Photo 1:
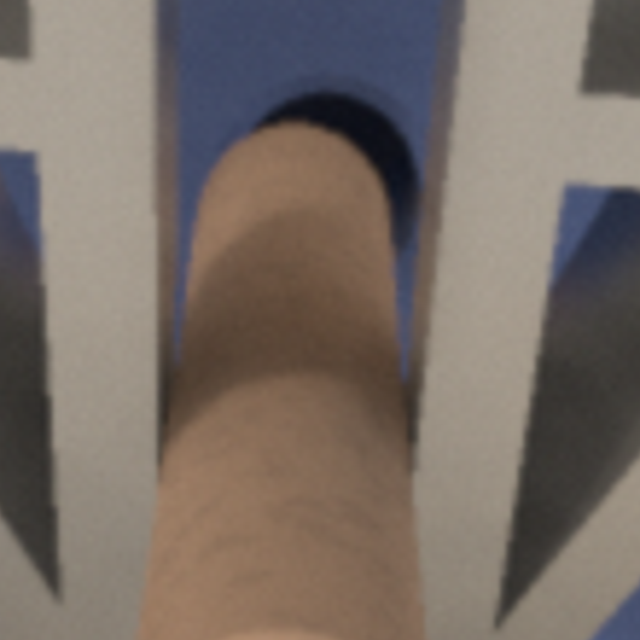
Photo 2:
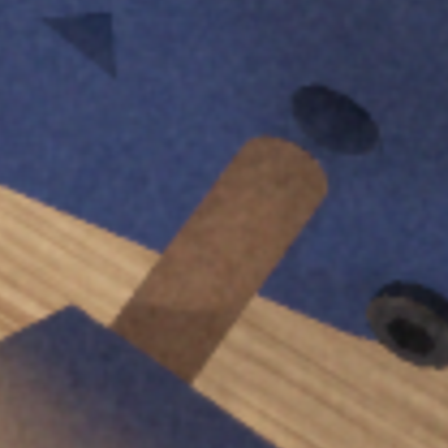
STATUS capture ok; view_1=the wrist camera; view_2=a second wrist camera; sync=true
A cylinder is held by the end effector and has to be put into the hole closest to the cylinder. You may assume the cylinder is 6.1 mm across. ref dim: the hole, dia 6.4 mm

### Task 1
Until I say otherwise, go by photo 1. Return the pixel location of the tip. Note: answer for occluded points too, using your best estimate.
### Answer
(292, 227)
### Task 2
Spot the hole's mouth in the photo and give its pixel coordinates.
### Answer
(325, 200)
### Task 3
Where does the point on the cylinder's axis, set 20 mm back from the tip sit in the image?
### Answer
(289, 368)
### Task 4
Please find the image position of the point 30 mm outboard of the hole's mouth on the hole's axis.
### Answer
(318, 466)
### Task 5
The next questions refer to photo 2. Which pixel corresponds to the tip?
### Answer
(287, 165)
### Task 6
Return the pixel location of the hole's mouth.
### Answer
(329, 126)
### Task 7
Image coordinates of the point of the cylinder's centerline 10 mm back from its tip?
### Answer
(219, 259)
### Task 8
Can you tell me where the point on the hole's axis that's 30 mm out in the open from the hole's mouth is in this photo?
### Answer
(99, 411)
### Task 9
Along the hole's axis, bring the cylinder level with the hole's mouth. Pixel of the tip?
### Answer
(328, 114)
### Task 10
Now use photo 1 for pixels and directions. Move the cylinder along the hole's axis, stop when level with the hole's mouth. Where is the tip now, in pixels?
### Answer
(295, 186)
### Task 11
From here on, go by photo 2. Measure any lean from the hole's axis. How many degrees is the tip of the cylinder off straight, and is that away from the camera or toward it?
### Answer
2°, away from the camera
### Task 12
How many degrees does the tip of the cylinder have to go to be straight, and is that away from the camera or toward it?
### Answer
2°, toward the camera
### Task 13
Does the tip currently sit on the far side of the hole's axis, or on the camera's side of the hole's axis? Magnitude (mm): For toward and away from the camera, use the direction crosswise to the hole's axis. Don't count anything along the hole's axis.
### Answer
1.0 mm to the camera's side
